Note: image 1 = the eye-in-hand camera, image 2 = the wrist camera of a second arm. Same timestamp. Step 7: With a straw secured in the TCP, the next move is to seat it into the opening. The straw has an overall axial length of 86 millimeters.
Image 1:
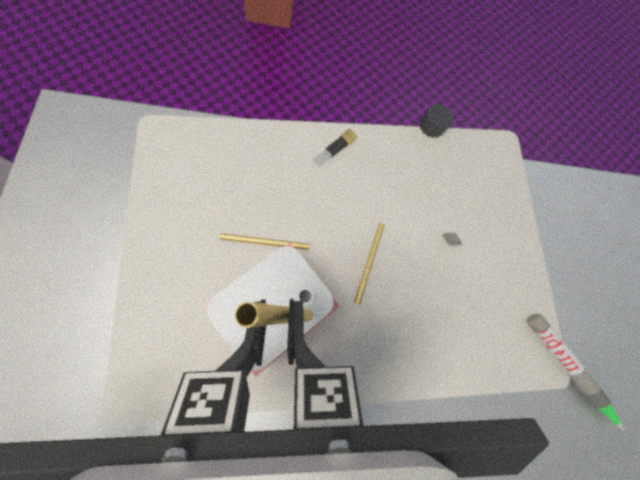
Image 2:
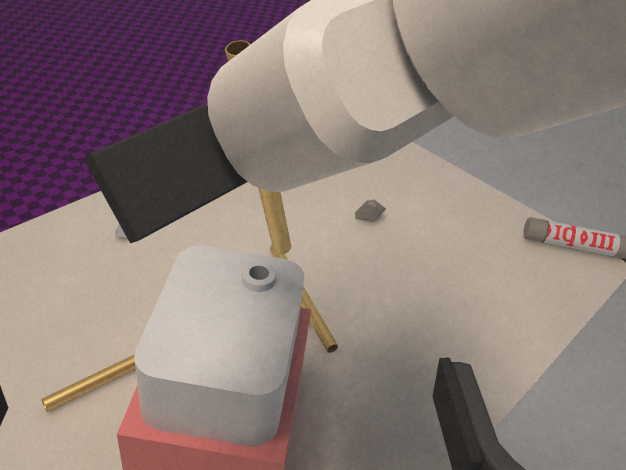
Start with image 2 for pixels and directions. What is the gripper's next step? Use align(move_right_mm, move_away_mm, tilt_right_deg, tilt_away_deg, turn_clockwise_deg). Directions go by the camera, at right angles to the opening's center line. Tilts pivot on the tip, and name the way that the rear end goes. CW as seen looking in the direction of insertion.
align(-8.0, 8.3, 12, 10, 0)
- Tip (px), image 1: (307, 315)
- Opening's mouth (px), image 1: (305, 295)
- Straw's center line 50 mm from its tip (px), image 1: (282, 314)
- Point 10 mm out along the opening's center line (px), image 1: (306, 295)
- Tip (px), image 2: (282, 247)
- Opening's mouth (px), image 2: (259, 272)
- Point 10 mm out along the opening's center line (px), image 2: (260, 254)
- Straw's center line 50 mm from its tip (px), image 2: (260, 147)
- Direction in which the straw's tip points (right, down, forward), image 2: [0.10, 0.63, 0.77]
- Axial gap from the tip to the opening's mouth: 2.23 cm
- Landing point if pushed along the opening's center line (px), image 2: (277, 289)
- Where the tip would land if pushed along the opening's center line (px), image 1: (304, 314)
